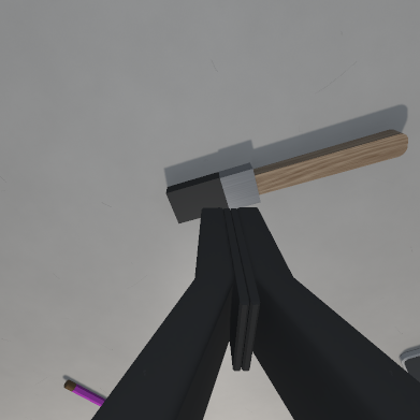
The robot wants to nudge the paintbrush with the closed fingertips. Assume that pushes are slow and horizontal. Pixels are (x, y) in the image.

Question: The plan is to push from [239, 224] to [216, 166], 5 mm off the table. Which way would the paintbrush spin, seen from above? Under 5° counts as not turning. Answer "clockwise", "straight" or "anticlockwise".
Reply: clockwise
